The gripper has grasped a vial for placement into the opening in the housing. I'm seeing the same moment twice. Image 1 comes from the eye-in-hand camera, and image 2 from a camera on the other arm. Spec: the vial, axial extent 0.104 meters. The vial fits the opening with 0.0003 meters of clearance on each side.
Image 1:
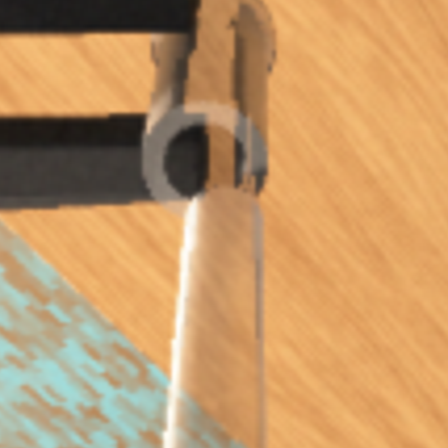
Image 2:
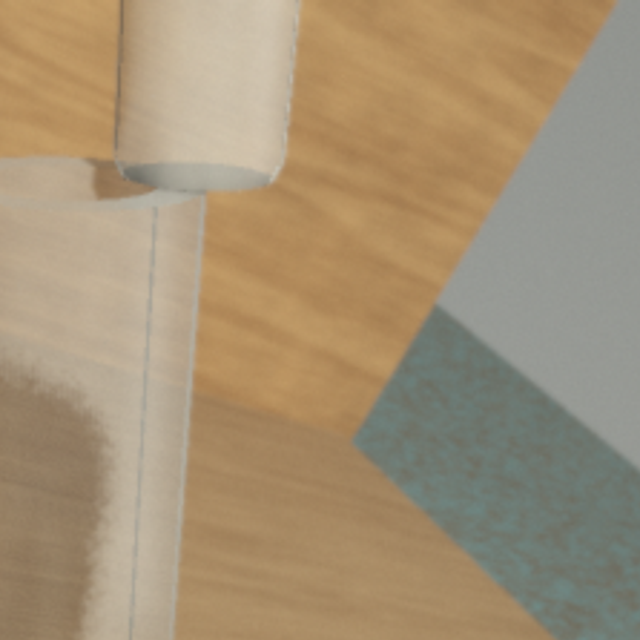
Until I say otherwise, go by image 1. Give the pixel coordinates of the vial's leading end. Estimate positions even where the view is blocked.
x=224, y=219
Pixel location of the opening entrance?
x=205, y=163
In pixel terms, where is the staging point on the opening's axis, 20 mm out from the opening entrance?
x=200, y=227
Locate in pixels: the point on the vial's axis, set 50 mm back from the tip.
x=216, y=413
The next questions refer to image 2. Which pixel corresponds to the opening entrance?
x=66, y=182
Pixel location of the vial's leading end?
x=196, y=175
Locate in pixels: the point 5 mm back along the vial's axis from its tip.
x=203, y=81
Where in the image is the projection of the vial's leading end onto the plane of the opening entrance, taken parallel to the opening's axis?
x=196, y=178
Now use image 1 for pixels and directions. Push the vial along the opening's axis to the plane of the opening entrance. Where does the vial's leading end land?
x=224, y=218
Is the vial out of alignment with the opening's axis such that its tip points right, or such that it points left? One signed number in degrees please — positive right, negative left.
0.0
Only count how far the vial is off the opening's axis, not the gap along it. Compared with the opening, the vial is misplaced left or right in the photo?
Right
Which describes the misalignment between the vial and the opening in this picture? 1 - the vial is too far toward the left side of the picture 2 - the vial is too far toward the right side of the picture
2
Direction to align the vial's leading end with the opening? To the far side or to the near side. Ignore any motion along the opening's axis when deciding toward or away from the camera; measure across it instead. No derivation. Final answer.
Near side
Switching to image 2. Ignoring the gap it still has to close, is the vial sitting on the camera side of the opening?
No
